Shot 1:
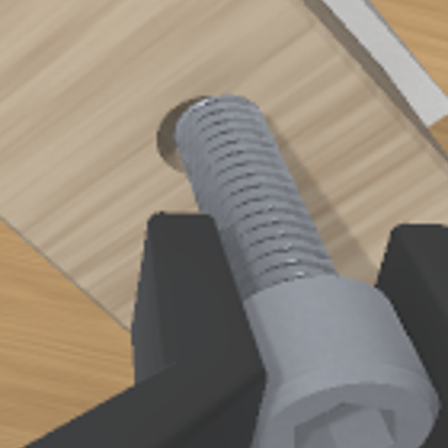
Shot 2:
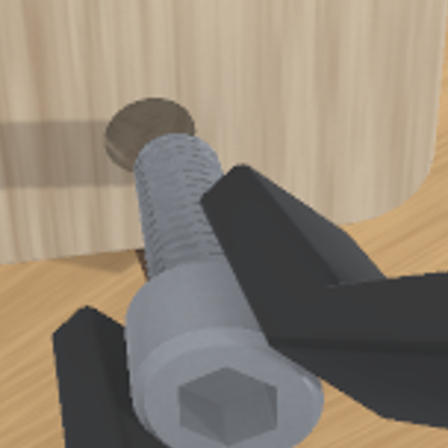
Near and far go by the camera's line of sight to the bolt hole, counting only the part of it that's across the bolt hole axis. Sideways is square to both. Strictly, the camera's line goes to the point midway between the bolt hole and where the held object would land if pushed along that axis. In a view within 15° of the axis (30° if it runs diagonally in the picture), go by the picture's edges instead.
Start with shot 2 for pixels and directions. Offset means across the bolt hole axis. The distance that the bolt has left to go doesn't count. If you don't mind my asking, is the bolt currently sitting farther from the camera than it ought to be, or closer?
farther

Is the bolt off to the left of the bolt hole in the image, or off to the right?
It's off to the right.

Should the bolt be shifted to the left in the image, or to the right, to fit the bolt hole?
It should be shifted to the left.

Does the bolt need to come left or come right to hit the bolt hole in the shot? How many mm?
Left, 1.6 mm

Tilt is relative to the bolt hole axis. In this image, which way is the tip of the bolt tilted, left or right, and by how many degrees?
Right, 7 degrees

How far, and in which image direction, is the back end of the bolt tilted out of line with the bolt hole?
7° to the left

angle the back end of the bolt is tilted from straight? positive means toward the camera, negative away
+5°
